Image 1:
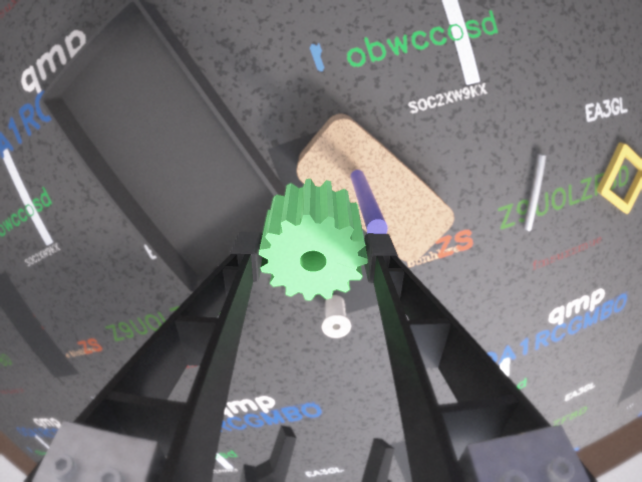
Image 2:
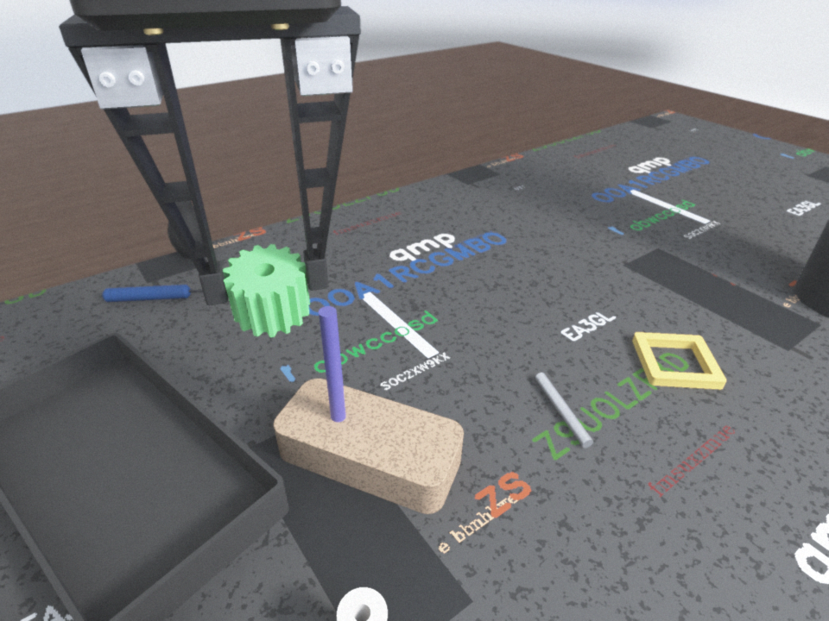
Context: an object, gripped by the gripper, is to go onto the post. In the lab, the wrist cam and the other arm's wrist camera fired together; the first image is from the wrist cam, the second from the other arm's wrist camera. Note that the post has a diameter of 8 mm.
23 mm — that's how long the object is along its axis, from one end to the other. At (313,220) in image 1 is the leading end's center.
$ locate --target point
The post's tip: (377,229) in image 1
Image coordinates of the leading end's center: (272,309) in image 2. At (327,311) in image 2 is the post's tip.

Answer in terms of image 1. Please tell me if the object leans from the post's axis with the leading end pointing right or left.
Right
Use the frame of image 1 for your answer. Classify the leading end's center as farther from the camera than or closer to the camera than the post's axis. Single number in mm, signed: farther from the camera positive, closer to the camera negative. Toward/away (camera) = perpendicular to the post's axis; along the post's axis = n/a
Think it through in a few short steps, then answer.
Image 1: leading end at (313,220), post at (377,229)
Image 2: leading end at (272,309), post at (327,311)
Let g be the gap along the axis, d the offset away from image 1's camera, and s the offset to the right in image 1
s ≈ -22.3 mm
In image 1 it looks -10.8 mm out along the axis: 0.44 g + 0.88 d + 0.17 s = -10.8
In image 2 it looks 3.6 mm out along the axis: 0.8 g - 0.57 d + 0.18 s = 3.6
Solving: g = 2.8 mm, d = -9.4 mm
Answer: -9.4
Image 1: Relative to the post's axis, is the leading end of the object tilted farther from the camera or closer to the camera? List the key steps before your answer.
Leading end at (313,220)
20 mm back along its center line: (313,254)
If it were straight, that would be at (313,245)
The difference has a component of 8.9 px farther from the camera
At about 2.87 px/mm, that's 8.9 / 2.87 = 3.1 mm
Its tail end leans asin(3.1 / 20) = 9° that way, so its leading end points closer to the camera
Answer: Closer
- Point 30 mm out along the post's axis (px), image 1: (392,270)
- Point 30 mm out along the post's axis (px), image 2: (321,254)
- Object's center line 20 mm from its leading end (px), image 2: (265,275)
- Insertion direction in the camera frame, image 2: [-0.01, 0.80, 0.60]
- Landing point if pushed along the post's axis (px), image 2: (273,314)
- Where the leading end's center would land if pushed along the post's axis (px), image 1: (313,217)
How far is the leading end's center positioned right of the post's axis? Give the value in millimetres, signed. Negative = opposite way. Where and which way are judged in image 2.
-23.9
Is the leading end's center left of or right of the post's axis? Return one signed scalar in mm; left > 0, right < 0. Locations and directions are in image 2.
23.9
